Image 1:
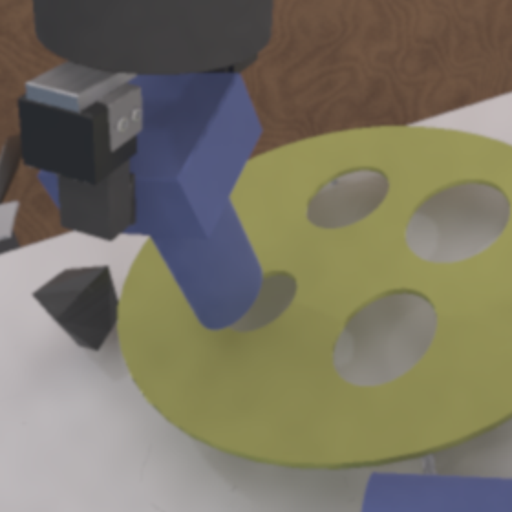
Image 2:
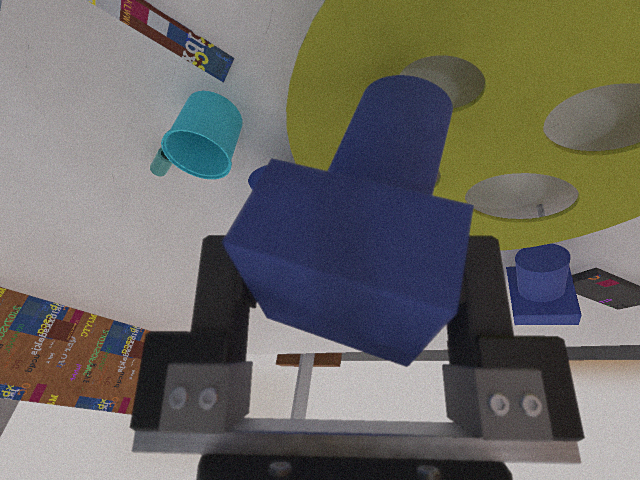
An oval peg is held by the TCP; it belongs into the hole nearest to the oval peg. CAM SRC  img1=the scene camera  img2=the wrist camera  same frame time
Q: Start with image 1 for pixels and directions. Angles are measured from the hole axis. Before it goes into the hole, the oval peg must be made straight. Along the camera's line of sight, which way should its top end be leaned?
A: Away from the camera

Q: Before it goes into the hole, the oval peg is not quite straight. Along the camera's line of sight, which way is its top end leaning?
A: Toward the camera

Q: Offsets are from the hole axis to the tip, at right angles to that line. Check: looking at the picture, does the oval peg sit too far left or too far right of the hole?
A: Too far left

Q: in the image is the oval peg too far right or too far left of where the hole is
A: too far left

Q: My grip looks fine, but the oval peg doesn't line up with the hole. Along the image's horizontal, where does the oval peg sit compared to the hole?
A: To the left of it.

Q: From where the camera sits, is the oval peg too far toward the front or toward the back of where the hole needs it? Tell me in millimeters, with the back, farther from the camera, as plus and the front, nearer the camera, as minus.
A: -12.1 mm

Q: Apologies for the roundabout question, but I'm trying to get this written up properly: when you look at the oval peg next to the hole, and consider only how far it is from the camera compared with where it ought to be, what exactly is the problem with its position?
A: It's too close to the camera

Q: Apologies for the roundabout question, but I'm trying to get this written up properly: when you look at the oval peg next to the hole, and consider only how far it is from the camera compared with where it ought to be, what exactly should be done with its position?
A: Move it farther from the camera

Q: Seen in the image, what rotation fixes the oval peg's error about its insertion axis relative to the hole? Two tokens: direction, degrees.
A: clockwise 11

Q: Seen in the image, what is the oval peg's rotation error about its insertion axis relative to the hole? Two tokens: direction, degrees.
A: anticlockwise 11

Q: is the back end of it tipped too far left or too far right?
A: left

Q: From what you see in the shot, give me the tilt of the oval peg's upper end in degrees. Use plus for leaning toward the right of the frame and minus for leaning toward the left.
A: -8°
